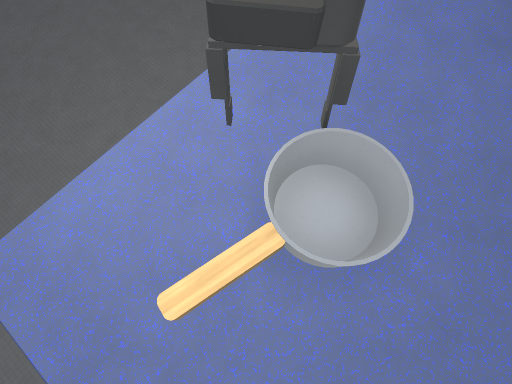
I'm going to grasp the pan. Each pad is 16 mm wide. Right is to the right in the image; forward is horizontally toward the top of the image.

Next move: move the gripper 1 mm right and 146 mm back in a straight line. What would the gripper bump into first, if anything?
The pan
